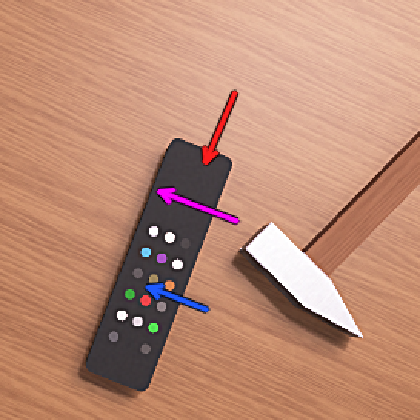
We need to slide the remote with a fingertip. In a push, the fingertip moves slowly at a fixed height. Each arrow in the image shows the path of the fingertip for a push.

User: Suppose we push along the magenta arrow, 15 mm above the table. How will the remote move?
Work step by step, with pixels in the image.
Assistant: The push goes from [236, 221] to [159, 191].
In the image, it goes mostly left.
The center of mass is at [158, 264].
The push's line passes above the center of mass.
Pushing left, above the center of mass, turns it counterclockwise.
Answer: It slides, and turns counterclockwise by about 25° (seen from above).
